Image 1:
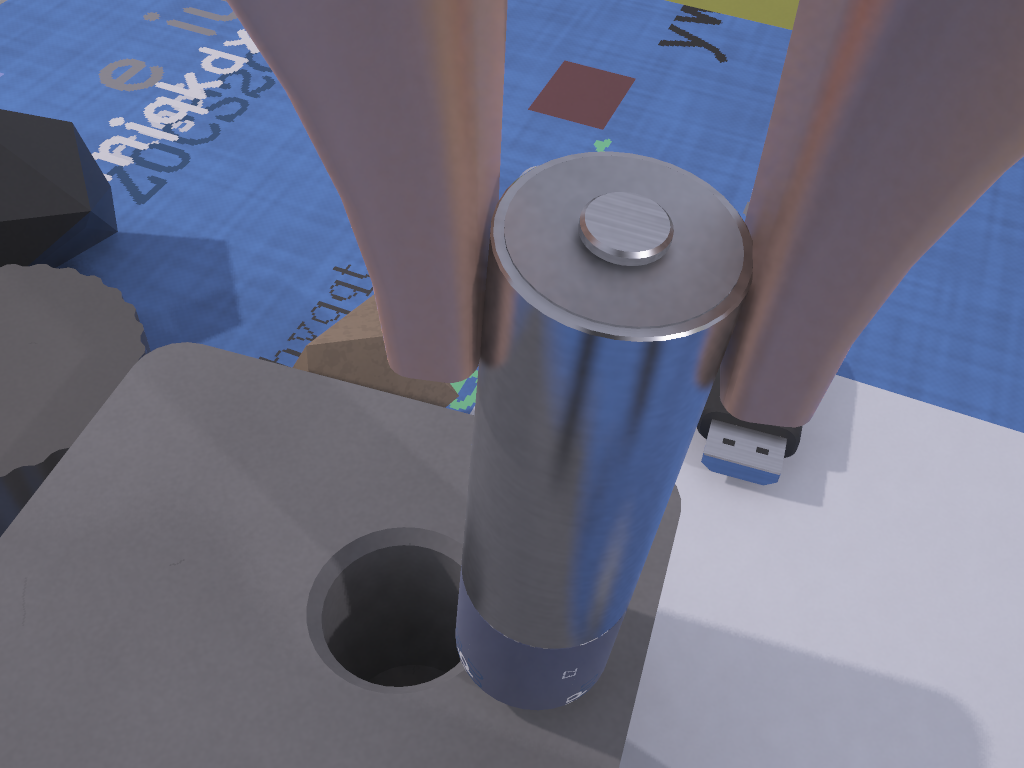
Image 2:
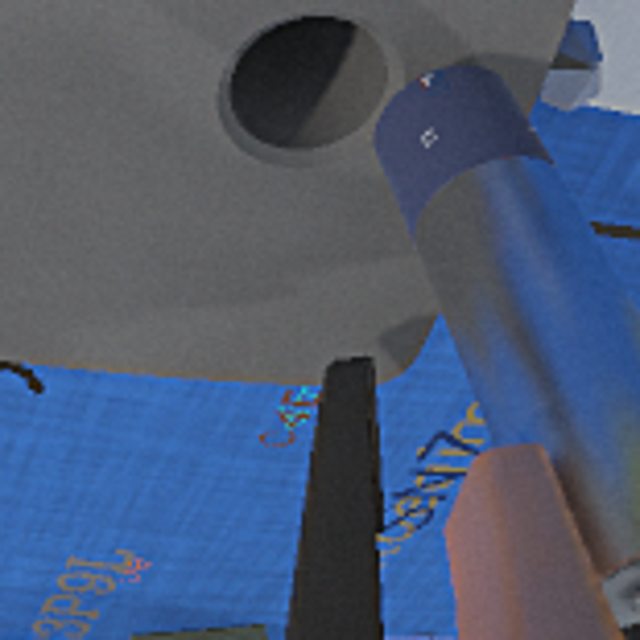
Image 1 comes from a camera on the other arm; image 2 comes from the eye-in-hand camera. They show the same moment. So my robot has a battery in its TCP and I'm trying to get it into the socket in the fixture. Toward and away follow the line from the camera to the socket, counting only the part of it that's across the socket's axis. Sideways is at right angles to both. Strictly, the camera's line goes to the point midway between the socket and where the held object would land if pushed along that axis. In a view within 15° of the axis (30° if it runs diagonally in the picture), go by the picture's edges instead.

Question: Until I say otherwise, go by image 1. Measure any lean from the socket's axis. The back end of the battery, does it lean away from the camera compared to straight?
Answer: No

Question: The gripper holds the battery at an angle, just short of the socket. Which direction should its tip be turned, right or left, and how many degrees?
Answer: Right, 2.3 degrees

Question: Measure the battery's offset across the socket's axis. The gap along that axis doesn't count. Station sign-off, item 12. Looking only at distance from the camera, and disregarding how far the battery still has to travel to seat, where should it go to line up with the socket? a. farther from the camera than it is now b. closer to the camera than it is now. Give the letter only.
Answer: a

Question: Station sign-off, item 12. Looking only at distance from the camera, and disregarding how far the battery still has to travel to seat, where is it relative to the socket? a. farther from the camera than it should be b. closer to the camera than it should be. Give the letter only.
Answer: b

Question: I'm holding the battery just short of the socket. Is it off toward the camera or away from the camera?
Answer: It's off toward the camera.

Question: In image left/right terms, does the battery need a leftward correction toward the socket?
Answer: Yes

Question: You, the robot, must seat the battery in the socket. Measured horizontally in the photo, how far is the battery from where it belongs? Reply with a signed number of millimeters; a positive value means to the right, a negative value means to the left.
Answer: +16 mm

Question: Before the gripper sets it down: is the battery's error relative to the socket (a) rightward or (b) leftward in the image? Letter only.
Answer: a
